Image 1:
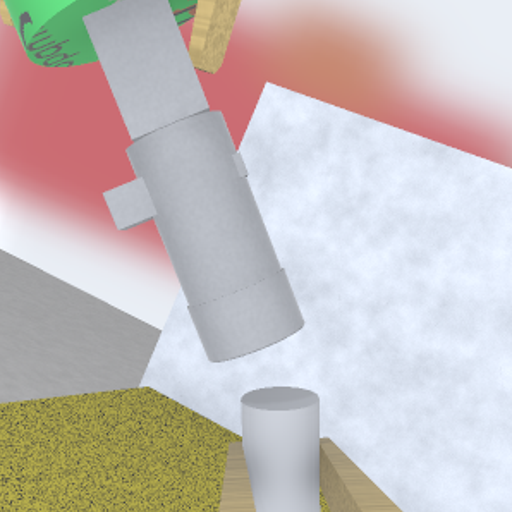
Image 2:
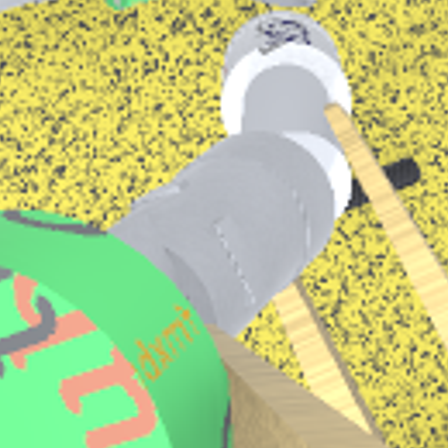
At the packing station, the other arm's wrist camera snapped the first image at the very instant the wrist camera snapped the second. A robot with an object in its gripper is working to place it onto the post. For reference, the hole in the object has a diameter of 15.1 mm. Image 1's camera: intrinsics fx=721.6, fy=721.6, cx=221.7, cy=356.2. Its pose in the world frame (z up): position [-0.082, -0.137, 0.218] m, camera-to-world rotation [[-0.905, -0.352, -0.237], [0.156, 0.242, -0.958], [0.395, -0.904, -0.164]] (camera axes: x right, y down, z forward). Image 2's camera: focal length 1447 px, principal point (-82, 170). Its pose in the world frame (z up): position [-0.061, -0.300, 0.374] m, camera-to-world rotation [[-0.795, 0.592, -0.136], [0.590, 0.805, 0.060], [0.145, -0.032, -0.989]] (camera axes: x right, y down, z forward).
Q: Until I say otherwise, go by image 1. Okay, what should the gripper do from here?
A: Swing the object's tail end 20 degrees right and 4 degrees towards the camera, pivoting on its leading end. Shift the object 3.8 mm right and 1.8 mm towards the camera. Then slide it straight on.
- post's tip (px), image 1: (279, 398)
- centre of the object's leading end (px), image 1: (256, 342)
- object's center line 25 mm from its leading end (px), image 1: (204, 210)
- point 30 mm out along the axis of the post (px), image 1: (276, 229)
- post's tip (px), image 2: (295, 184)
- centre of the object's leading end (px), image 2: (262, 201)
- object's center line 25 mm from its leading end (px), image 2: (186, 270)
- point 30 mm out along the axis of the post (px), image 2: (303, 249)
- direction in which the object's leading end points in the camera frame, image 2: [0.53, -0.29, 0.80]
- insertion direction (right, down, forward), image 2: [0.22, -0.23, 0.95]
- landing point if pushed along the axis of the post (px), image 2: (262, 182)
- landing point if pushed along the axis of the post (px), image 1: (258, 395)
